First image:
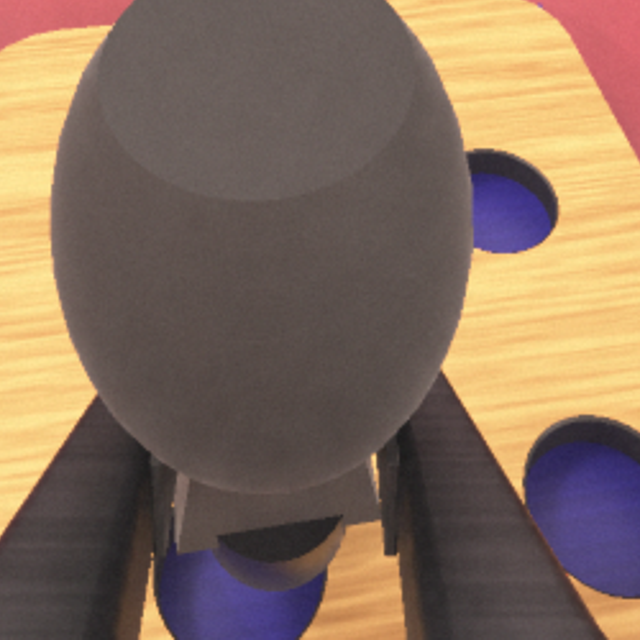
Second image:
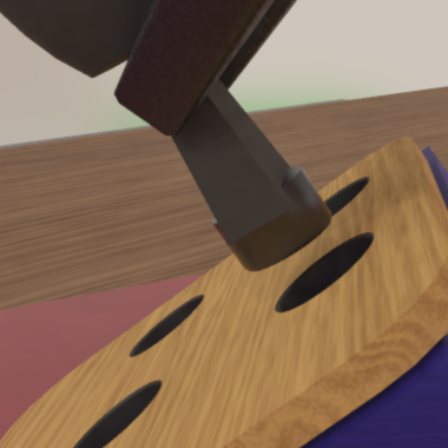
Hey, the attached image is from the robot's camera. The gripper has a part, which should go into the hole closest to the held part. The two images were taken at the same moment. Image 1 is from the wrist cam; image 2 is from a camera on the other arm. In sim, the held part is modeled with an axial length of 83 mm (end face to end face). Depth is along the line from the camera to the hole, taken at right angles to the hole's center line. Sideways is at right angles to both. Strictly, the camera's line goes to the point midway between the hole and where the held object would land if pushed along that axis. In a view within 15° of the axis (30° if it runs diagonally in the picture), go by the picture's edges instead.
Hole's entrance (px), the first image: (240, 560)
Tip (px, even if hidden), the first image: (275, 504)
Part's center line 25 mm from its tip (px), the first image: (272, 415)
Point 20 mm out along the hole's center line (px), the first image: (234, 477)
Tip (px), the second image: (290, 243)
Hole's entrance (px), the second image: (324, 271)
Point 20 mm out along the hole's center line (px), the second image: (249, 180)
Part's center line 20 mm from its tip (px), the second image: (224, 146)
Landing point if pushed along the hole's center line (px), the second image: (313, 271)
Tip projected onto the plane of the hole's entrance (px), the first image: (276, 530)

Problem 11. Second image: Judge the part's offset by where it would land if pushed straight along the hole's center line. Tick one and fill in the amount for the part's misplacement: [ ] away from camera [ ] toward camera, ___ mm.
Away from camera, 5.3 mm

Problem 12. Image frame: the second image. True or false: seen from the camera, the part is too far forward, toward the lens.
False

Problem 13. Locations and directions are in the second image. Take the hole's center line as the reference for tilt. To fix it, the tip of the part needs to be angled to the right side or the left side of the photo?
It needs to be angled to the right side.

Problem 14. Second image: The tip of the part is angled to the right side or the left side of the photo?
It is angled to the left side.
